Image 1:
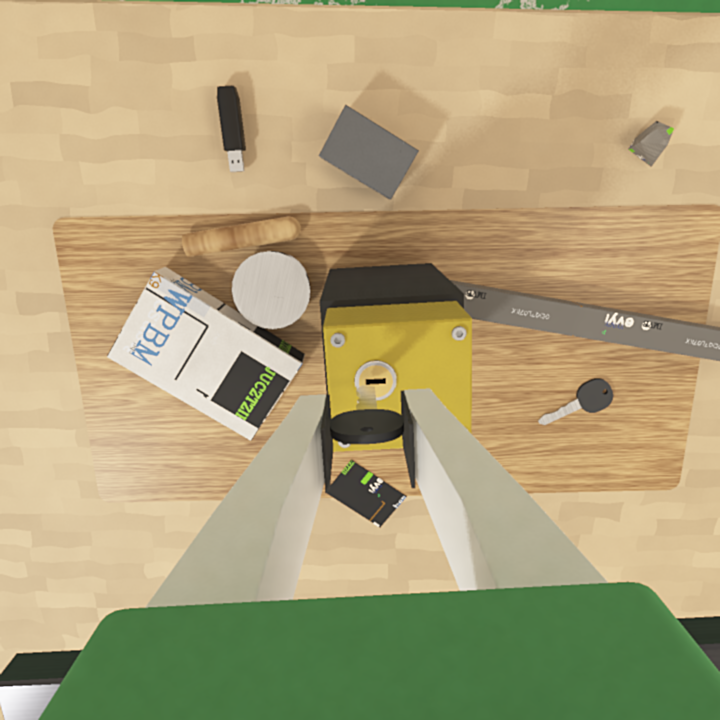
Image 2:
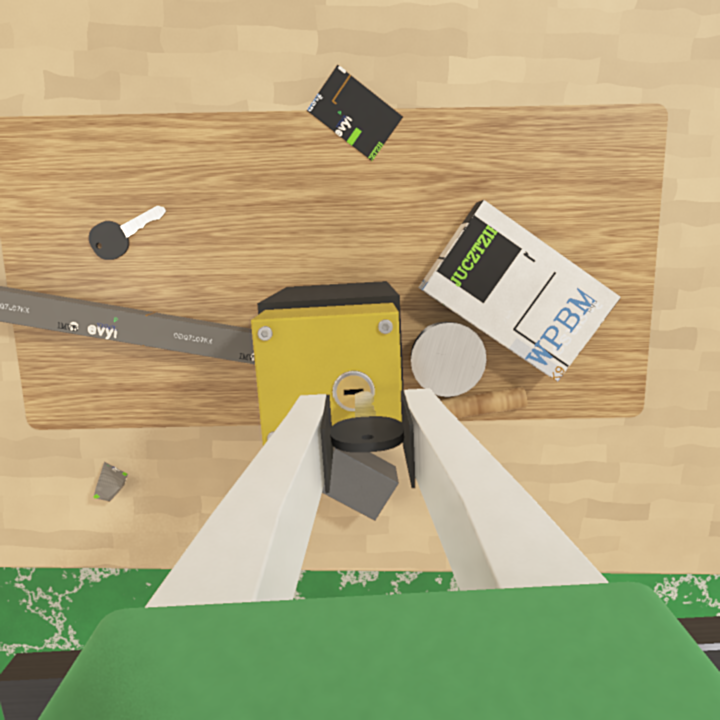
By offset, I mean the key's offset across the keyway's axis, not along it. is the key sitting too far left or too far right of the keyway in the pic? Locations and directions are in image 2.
too far right
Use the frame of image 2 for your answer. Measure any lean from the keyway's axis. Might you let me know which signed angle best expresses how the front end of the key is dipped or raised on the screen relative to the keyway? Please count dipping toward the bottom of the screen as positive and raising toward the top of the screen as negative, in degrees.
-3°
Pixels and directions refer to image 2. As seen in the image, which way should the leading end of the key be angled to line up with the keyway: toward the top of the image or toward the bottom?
bottom
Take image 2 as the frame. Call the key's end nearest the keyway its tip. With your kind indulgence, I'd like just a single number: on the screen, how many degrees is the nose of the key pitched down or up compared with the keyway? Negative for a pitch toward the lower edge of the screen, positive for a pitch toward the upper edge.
+3°
